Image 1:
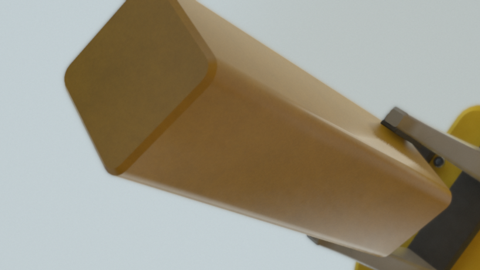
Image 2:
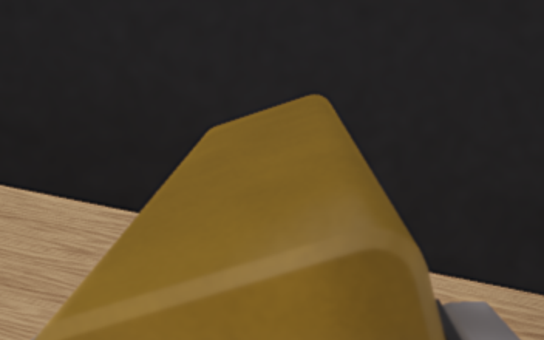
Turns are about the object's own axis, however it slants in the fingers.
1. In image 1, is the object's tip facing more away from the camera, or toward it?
toward
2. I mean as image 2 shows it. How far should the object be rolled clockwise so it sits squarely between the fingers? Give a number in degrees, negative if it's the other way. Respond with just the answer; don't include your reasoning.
16
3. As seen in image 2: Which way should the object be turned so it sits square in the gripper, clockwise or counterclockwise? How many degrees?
clockwise, 16°
